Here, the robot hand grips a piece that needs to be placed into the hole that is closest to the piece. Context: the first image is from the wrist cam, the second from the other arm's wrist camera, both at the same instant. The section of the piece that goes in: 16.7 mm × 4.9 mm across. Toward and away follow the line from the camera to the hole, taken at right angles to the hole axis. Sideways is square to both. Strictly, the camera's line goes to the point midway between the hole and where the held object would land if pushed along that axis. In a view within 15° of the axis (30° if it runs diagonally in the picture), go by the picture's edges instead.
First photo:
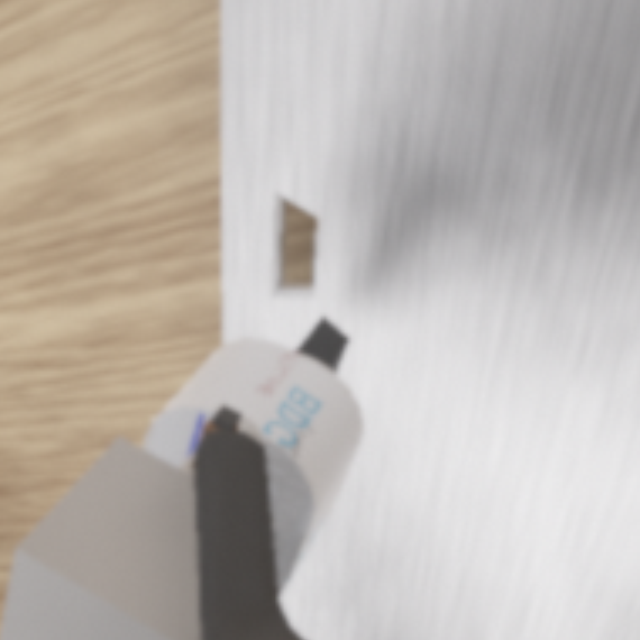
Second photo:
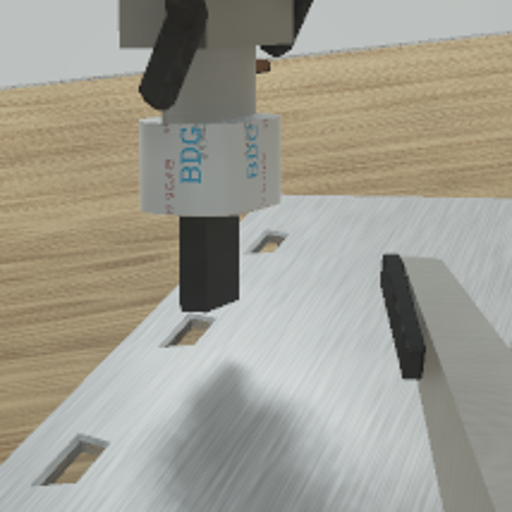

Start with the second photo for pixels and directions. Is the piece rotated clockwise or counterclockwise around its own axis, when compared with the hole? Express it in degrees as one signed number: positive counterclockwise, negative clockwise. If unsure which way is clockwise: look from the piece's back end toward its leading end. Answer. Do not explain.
-11
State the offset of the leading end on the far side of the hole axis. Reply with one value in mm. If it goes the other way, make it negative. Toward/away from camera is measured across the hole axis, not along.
-13.2
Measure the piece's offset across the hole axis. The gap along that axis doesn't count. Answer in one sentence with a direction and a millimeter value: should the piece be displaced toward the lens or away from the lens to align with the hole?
It should be displaced 13.2 mm away from the lens.
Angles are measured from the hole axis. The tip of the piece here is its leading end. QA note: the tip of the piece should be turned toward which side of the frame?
Right
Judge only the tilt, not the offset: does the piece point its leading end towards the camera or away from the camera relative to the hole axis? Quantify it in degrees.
8° towards
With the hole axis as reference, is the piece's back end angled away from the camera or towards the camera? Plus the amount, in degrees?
8° away
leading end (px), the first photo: (323, 364)
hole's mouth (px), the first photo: (294, 252)
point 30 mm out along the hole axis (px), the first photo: (203, 375)
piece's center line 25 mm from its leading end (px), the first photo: (254, 459)
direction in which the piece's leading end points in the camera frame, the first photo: [0.48, -0.45, 0.75]
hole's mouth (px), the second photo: (189, 330)
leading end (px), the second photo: (212, 305)
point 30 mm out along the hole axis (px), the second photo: (178, 191)
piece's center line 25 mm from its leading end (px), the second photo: (211, 178)
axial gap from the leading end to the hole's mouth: 10.0 mm
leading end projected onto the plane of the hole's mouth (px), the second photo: (216, 352)
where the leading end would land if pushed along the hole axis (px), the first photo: (348, 324)
